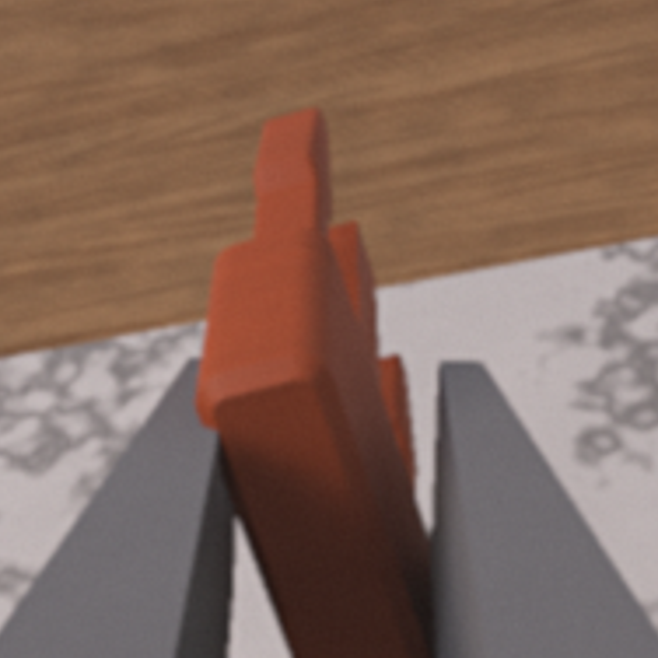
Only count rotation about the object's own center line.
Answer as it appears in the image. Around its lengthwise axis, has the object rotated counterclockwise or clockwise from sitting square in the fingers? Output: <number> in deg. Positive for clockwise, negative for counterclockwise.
-17
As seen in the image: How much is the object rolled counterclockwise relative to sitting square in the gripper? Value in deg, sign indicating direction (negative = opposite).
17
